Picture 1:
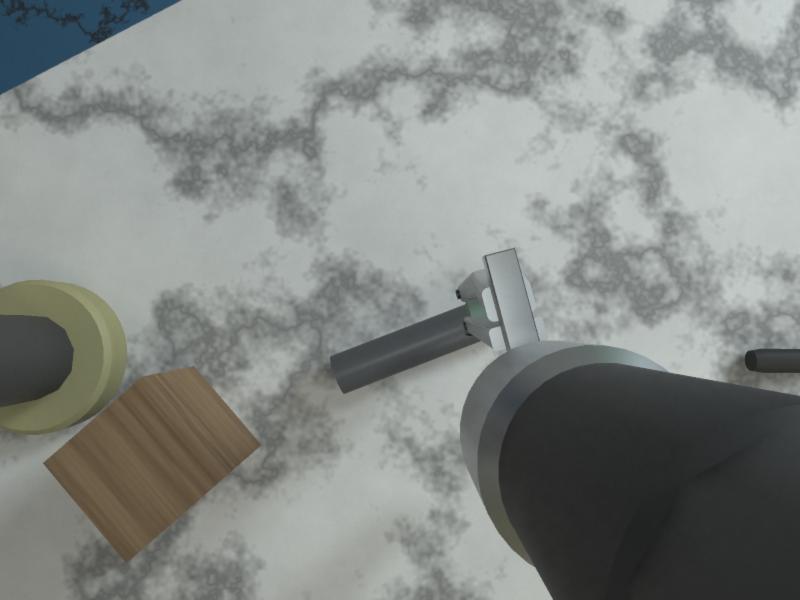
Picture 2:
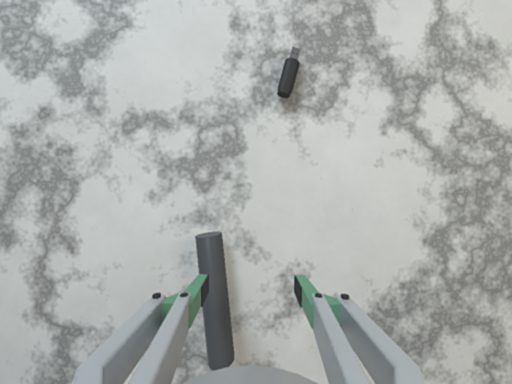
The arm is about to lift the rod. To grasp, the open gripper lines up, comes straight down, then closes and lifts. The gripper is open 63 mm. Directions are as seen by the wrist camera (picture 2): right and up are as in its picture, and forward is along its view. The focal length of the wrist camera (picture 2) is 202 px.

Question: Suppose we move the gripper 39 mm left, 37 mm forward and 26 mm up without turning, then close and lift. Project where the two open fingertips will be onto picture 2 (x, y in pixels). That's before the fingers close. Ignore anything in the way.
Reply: (175, 236) and (244, 237)

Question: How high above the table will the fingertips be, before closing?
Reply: 7 mm

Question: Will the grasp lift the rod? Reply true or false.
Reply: true

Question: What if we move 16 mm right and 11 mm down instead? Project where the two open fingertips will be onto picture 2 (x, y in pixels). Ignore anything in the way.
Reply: (231, 298) and (316, 298)

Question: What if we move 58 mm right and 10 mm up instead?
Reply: (287, 269) and (372, 269)

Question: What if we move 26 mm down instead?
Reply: (209, 319) and (294, 319)

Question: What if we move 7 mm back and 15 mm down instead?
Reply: (206, 310) and (296, 310)

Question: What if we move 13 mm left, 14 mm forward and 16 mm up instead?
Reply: (197, 255) and (275, 255)

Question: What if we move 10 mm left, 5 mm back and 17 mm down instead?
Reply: (192, 310) and (280, 311)
